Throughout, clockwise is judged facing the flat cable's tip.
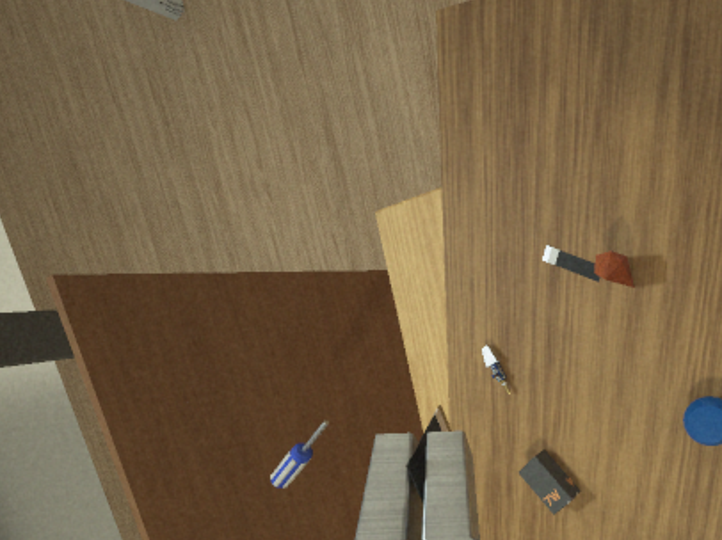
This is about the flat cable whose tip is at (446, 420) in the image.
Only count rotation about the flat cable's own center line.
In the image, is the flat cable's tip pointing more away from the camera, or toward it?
away

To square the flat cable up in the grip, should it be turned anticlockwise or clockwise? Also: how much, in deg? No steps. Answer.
anticlockwise, 17 deg

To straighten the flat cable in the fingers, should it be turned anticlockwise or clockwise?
anticlockwise
